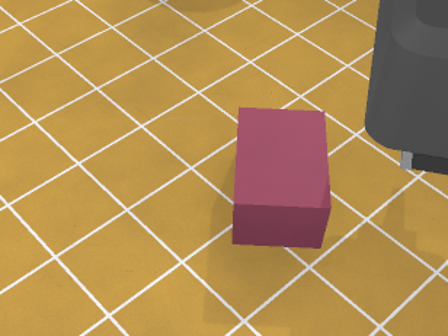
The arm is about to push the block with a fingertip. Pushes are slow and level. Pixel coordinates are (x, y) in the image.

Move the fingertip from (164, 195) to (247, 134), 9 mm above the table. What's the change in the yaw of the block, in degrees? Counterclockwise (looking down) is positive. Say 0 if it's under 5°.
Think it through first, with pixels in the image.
In the image, it goes mostly right.
The center of mass is at (278, 176). Projected to the push's height, it's at (278, 182).
The push's line passes above the center of mass.
Pushing right, above the center of mass, turns it clockwise.
Answer: -14
